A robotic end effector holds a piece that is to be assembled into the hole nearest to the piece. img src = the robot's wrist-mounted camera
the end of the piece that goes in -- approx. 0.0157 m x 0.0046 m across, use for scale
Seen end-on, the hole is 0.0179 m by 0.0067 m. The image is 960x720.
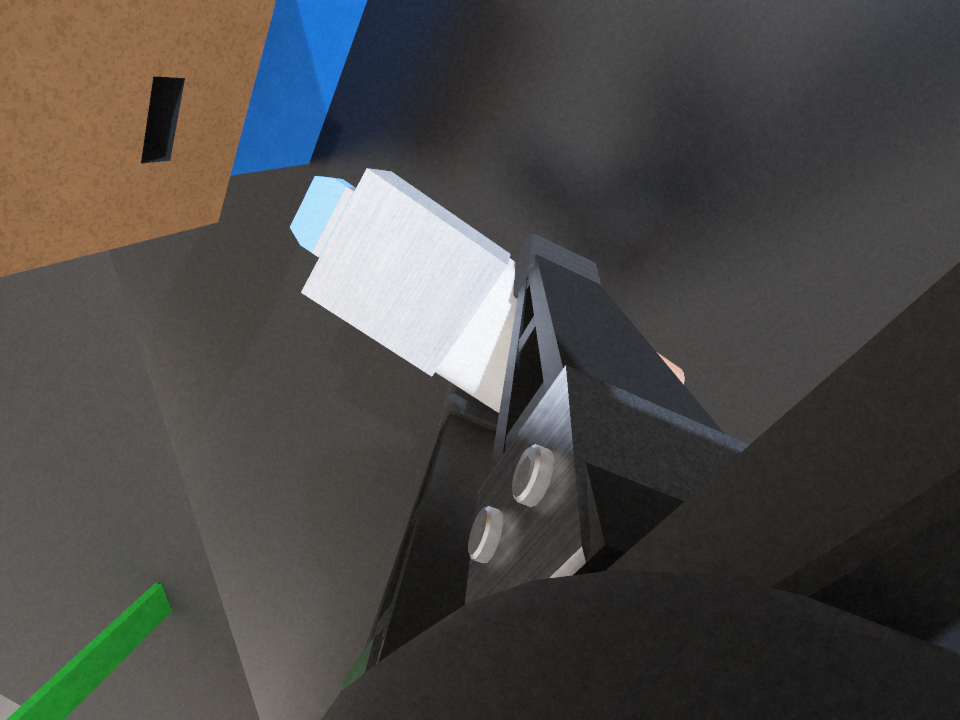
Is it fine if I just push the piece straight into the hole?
Not yet. Tilt the piece's rear end 4° down in the image and 6° toward the camera, pivoting on its tip. Roll it 15° counterclockwise, as seen from its rear end. Shift the piece 4.8 mm down in the image and 5.8 mm toward the camera. Then push it straight in.

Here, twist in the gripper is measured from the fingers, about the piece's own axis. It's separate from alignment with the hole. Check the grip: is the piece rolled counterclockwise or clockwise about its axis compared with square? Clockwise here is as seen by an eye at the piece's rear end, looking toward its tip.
clockwise
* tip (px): (305, 201)
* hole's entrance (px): (162, 121)
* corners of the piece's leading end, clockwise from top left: (315, 175), (322, 176), (297, 225), (289, 227)
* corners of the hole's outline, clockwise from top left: (153, 76), (185, 78), (170, 160), (140, 163)
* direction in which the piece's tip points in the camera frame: [-0.83, -0.55, -0.12]
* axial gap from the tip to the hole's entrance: 28.9 mm
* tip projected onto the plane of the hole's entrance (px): (195, 117)
